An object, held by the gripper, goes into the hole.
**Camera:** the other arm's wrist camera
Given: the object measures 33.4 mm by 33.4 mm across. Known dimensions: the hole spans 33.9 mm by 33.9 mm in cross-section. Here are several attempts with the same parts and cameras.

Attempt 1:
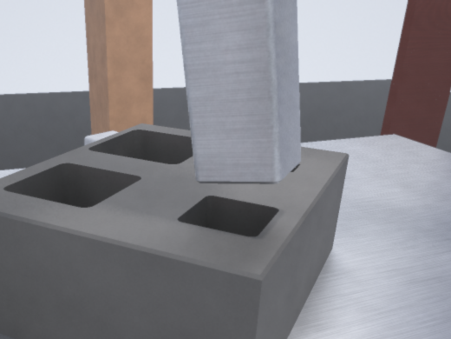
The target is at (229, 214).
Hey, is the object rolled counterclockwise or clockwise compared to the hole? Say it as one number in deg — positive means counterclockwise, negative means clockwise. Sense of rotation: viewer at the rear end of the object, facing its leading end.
0
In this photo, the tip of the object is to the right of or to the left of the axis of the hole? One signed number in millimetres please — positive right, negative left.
+7
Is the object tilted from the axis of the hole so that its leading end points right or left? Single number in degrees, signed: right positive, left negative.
+9
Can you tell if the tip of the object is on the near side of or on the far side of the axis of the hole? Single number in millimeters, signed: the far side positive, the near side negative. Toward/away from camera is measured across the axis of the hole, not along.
-2
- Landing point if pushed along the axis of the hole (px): (245, 217)
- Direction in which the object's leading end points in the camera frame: [0.11, 0.92, 0.39]

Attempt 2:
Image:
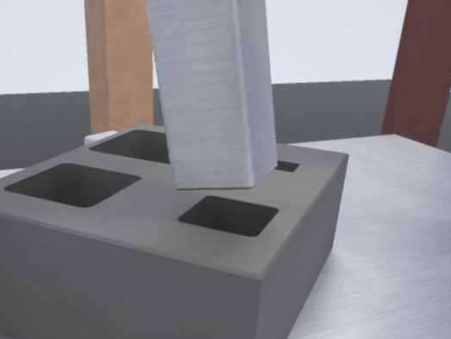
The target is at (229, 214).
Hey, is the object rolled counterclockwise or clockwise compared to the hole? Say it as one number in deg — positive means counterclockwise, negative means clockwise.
0
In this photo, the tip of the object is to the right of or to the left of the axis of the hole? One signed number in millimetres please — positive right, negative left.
-2
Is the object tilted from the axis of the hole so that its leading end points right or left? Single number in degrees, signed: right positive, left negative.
+10
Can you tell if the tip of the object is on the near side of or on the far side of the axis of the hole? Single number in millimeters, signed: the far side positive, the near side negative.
+1
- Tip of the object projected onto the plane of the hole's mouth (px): (224, 213)
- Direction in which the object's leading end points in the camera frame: [0.13, 0.92, 0.38]

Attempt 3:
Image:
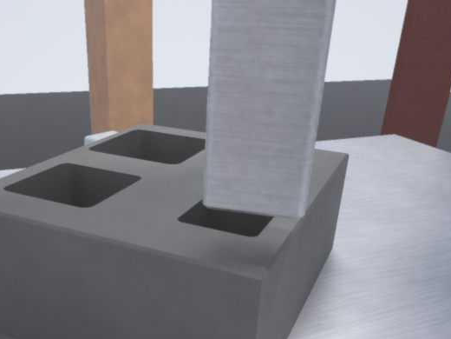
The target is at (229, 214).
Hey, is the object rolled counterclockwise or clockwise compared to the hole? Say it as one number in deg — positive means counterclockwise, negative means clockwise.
+11
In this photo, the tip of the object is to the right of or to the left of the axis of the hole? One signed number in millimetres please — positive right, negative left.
+10
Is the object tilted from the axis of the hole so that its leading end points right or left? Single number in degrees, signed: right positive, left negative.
0
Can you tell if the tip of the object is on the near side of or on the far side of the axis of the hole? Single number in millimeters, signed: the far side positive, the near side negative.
-26
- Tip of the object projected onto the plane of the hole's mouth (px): (253, 243)
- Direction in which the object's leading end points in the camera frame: [-0.03, 0.88, 0.47]

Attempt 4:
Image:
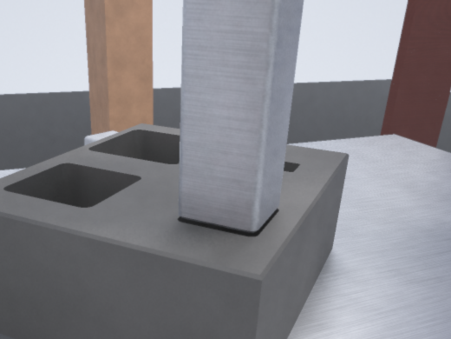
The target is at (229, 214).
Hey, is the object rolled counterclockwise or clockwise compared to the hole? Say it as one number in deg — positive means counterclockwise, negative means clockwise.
0
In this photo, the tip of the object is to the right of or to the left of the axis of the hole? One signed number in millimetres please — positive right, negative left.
0
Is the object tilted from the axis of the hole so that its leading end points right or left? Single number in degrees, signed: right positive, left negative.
0
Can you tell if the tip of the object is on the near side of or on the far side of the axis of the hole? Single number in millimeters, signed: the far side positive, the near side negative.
0
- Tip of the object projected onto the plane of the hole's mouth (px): (229, 214)
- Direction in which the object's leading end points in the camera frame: [-0.03, 0.88, 0.47]

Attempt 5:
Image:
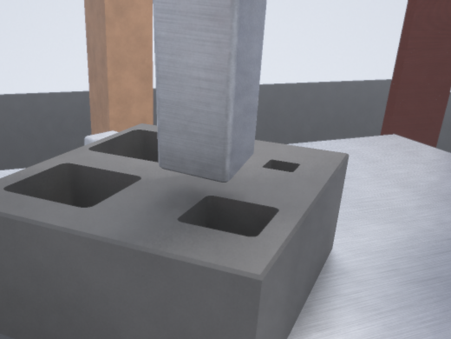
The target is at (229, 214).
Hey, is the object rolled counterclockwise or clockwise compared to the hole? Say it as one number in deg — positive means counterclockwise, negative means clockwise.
-1
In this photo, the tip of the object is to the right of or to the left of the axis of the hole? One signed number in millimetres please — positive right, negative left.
-11
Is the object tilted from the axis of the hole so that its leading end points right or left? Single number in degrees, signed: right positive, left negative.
+1
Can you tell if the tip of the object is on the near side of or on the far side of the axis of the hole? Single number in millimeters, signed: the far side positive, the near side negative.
+26
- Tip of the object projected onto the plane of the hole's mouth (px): (205, 191)
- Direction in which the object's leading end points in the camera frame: [-0.01, 0.80, 0.60]
